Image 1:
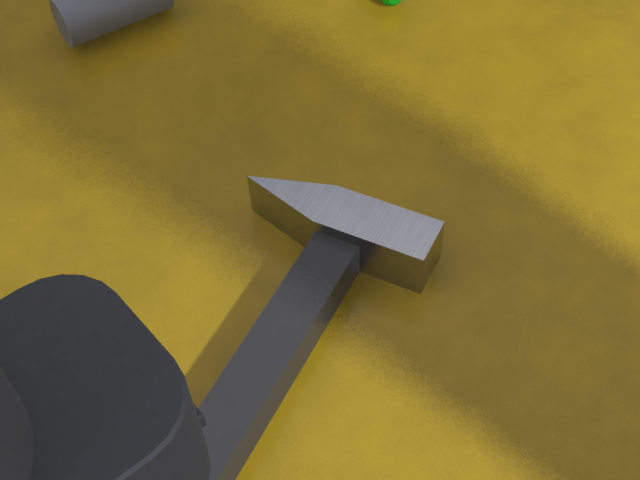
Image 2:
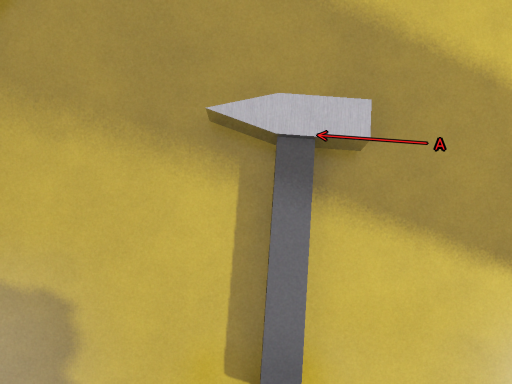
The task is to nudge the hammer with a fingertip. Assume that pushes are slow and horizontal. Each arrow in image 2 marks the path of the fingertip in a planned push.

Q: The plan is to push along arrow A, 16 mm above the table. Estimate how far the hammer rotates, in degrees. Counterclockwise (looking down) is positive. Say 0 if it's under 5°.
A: 0

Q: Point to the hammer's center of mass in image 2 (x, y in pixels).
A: (300, 133)
